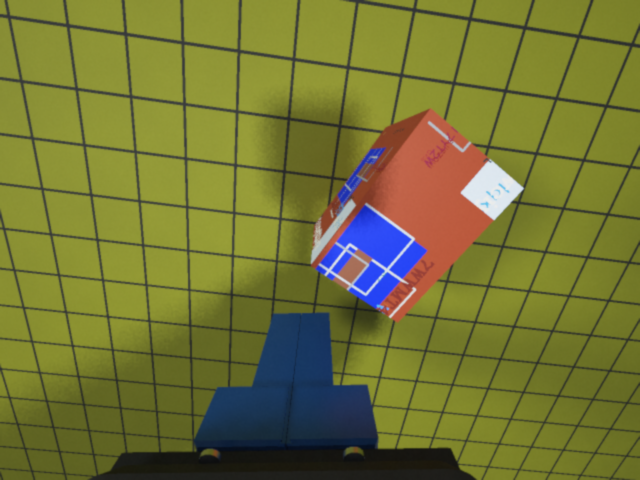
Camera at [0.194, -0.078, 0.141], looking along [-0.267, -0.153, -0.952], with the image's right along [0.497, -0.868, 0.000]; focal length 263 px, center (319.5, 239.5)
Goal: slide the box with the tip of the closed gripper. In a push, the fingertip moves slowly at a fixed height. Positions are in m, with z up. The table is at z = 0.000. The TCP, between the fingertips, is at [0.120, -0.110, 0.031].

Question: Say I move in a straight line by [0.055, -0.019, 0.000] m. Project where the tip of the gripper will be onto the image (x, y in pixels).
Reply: [399, 252]

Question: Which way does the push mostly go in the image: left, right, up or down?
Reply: right

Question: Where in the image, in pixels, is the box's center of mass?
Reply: [390, 212]

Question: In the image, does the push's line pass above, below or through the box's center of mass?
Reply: Below it

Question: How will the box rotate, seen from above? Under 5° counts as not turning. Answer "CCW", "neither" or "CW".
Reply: CCW
